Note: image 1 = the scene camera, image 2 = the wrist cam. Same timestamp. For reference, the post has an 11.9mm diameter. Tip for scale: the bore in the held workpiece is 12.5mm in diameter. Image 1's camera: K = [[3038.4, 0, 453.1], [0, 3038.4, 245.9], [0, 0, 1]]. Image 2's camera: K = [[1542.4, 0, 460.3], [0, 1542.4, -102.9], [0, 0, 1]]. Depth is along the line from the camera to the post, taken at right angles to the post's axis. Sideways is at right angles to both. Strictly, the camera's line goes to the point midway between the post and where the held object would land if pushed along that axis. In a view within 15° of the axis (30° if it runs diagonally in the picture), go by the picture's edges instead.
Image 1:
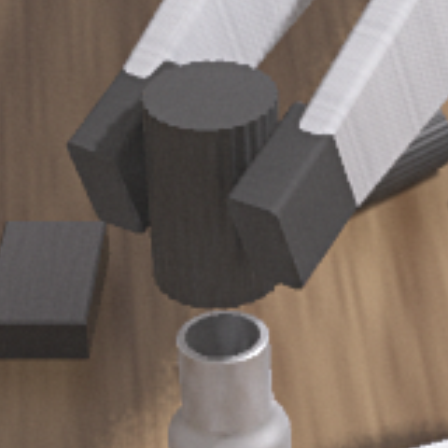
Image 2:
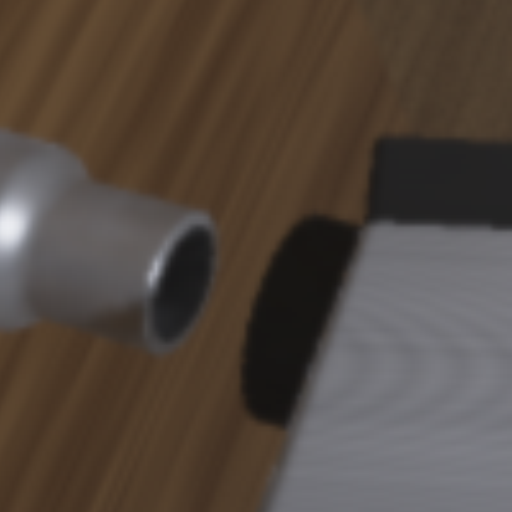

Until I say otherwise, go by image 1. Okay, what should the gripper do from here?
It's lined up and straight, so push it straight on.

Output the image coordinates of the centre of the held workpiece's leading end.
(218,271)

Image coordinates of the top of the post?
(222,335)

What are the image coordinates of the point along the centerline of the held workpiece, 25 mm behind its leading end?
(210,103)

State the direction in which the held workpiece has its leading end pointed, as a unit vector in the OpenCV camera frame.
[0.00, 0.83, 0.56]

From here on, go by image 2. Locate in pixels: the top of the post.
(184,283)

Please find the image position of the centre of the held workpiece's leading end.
(290,316)

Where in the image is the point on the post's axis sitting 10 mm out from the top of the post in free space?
(292,315)

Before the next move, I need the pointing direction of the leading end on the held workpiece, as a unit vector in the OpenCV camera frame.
[-0.93, -0.17, 0.32]

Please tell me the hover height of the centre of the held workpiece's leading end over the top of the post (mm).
10 mm

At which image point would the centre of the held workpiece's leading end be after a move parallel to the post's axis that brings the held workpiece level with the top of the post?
(183,284)

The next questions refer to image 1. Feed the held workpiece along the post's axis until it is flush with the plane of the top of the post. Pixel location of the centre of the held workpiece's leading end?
(223,335)
